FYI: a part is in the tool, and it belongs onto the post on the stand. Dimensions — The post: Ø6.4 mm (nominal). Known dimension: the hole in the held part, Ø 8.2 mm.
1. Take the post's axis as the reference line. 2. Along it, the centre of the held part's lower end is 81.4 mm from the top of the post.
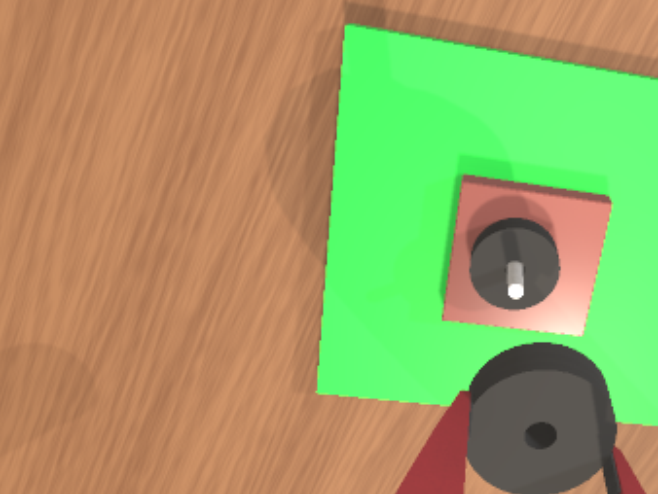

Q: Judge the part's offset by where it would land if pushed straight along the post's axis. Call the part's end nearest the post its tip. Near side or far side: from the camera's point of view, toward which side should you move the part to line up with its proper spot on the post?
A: Far side
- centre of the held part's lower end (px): (538, 403)
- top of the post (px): (515, 291)
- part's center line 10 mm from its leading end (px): (540, 429)
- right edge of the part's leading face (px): (609, 397)
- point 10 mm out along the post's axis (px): (516, 303)
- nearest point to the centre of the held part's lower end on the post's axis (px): (520, 435)
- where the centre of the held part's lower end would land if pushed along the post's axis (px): (527, 267)
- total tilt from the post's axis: 0°
